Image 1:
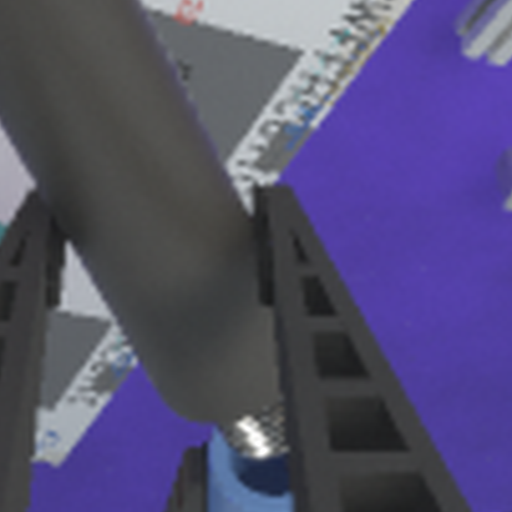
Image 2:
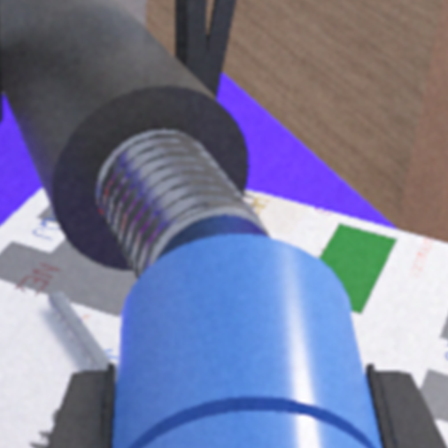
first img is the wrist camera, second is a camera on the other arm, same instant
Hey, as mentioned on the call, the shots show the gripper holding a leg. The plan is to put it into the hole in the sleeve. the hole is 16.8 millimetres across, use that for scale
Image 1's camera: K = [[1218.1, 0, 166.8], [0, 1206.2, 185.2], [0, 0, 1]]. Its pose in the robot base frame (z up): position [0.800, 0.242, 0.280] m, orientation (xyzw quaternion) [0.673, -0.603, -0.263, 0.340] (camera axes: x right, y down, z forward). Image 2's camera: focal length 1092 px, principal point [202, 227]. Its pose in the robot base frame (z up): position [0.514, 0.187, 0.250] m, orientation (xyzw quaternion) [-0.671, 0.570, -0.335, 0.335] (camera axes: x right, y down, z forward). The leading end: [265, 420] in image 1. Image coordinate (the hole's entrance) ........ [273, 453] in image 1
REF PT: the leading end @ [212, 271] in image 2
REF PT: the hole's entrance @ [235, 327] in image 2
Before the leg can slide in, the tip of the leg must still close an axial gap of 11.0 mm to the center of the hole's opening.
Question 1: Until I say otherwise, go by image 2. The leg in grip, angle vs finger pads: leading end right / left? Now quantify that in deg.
18° right
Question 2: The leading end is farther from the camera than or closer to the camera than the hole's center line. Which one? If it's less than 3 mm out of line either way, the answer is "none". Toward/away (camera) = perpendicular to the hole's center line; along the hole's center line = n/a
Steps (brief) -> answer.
Image 2: leading end at [212, 271], hole at [235, 327]
Image 1: leading end at [265, 420], hole at [273, 453]
Let g be the gap along the axis, d the offset away from image 2's camera, and s the offset to the right in image 2
s ≈ -2.1 mm
In image 2 it looks 6.4 mm out along the axis: 0.63 g - 0.77 d - 0.01 s = 6.4
In image 1 it looks 5.5 mm out along the axis: 0.45 g + 0.89 d + 0.08 s = 5.5
Solving: g = 11.1 mm, d = 0.8 mm
Answer: none
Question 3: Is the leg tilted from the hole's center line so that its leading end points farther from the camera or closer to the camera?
closer
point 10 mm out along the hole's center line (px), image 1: [276, 427]
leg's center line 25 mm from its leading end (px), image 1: [223, 343]
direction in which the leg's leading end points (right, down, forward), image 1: [0.33, 0.64, 0.70]
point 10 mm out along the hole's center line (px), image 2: [231, 270]
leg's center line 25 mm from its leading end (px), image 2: [146, 172]
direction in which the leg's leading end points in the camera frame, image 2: [0.34, 0.48, -0.81]
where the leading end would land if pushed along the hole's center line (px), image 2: [216, 334]
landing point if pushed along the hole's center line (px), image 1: [262, 448]
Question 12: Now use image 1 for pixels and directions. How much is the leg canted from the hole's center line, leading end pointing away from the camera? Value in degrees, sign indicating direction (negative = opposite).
-1
